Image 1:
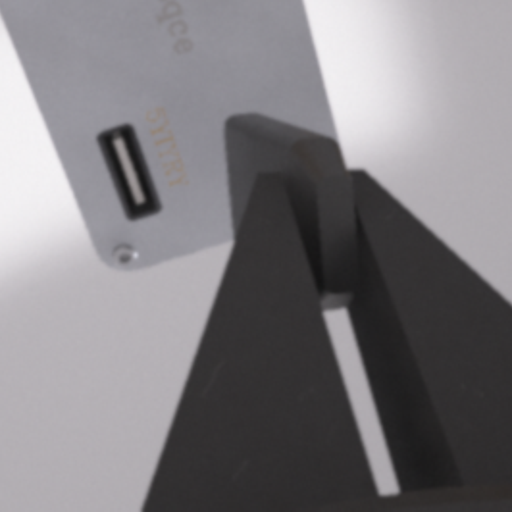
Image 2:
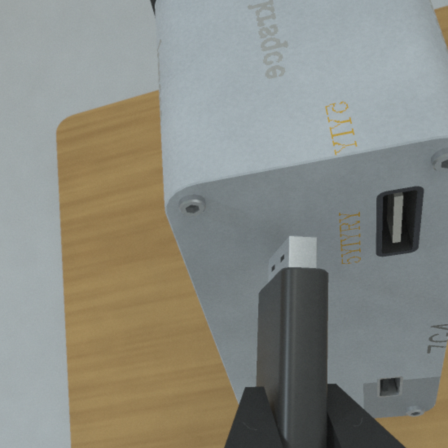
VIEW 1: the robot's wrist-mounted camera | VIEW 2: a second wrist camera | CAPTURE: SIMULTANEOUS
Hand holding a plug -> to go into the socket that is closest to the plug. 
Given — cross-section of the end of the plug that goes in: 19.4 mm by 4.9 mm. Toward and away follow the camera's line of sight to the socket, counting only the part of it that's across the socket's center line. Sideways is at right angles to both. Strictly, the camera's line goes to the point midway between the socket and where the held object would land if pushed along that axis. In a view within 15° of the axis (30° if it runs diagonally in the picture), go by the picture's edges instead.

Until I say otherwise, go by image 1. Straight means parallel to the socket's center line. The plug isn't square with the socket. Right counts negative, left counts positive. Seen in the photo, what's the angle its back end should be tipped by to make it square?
10°
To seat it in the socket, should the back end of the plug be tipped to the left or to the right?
left
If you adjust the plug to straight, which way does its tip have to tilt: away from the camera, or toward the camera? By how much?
Toward the camera, 18 degrees
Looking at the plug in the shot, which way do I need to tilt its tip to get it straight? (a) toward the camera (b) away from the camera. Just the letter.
a
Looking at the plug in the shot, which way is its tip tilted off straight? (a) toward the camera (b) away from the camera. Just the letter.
b
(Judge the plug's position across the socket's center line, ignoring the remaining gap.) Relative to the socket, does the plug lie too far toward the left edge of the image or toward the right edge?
It lies too far toward the right edge.
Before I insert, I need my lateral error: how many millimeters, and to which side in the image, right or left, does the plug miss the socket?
19.6 mm, right
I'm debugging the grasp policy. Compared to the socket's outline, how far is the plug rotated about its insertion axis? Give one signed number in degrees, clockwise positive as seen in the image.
16°
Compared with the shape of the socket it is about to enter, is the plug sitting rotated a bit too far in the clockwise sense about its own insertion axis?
Yes
